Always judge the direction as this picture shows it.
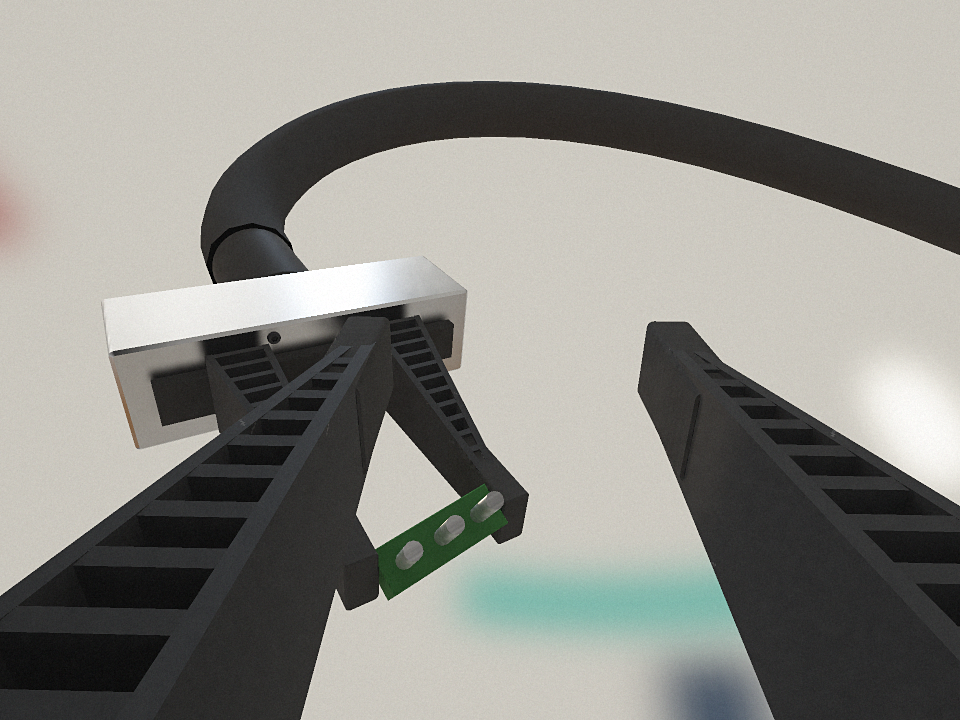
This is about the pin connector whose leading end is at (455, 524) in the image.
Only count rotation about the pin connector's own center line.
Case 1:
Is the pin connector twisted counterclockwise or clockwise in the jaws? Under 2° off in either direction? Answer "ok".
counterclockwise
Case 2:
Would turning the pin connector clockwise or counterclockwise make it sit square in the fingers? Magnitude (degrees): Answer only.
clockwise, 8.7°
